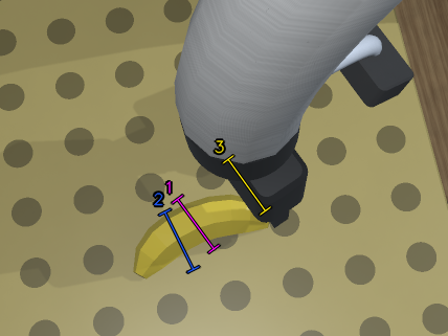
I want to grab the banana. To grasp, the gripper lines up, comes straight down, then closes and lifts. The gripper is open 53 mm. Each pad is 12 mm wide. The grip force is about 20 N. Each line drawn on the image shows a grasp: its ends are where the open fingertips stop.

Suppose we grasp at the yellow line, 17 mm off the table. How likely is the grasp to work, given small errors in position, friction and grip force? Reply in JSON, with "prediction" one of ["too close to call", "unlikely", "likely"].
{"prediction": "unlikely"}
